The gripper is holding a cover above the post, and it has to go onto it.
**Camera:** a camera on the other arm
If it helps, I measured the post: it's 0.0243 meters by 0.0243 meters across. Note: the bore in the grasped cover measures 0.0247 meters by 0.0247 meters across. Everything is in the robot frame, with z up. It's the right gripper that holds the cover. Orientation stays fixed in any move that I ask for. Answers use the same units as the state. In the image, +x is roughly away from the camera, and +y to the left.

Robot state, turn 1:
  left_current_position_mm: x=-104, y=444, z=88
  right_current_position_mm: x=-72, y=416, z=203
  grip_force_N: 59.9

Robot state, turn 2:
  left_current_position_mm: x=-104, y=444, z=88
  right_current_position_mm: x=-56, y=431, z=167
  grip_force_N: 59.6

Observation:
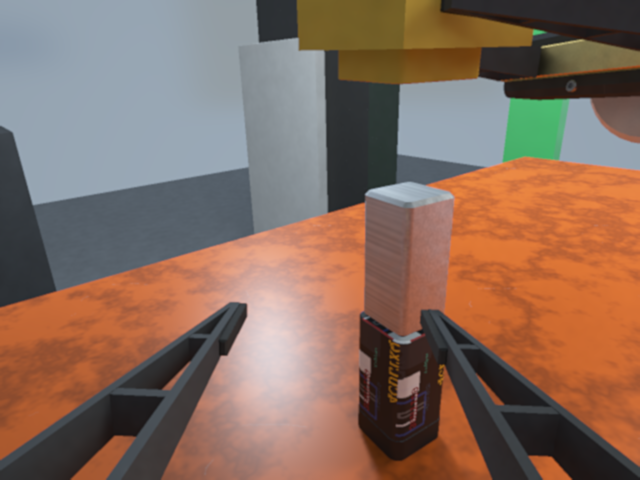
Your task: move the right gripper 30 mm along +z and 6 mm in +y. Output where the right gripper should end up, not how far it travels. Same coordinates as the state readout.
x=-56, y=437, z=197
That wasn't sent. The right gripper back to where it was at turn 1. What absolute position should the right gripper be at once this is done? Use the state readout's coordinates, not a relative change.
x=-72, y=416, z=203
